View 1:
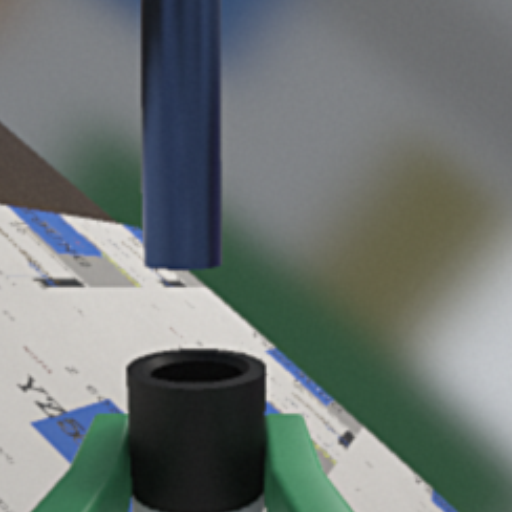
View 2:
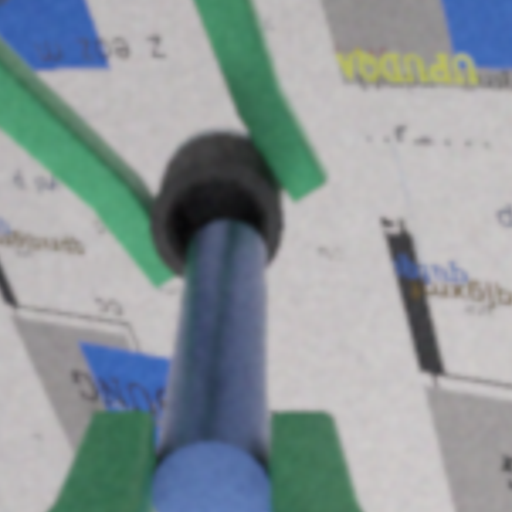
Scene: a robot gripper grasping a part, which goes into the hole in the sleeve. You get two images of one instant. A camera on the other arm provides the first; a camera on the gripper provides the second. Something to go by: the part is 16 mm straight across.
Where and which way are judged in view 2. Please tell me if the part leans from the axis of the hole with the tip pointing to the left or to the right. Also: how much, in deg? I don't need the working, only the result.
Left, 1 deg
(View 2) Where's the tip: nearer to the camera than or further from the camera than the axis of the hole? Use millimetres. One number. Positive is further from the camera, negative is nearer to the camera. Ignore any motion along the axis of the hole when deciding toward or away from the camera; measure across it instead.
-0.5
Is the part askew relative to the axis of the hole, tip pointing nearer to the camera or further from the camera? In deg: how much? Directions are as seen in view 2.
Nearer, 1 deg
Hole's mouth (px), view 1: (196, 366)
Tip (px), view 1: (182, 264)
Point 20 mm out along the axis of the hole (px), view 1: (195, 272)
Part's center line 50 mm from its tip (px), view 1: (181, 19)
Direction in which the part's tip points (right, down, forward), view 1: [0.00, 0.96, 0.29]
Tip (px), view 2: (226, 258)
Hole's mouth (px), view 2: (216, 226)
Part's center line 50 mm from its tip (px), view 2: (219, 361)
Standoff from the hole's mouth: 21.3 mm
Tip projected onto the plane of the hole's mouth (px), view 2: (230, 226)
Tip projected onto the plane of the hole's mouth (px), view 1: (184, 364)
